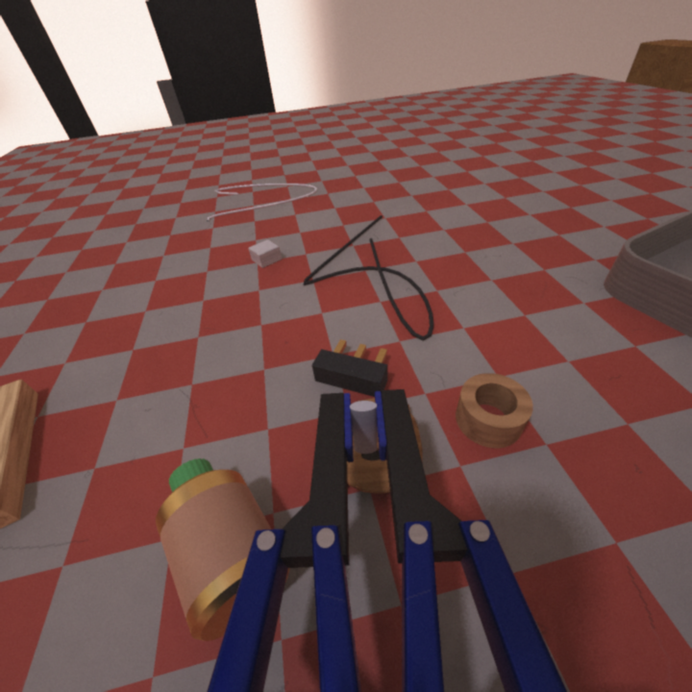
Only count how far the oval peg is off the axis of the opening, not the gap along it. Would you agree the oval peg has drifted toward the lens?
Yes
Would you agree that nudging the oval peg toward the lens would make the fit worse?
Yes
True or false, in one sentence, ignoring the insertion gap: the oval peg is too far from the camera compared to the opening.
False, it is not too far from the camera.
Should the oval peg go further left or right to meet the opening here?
right
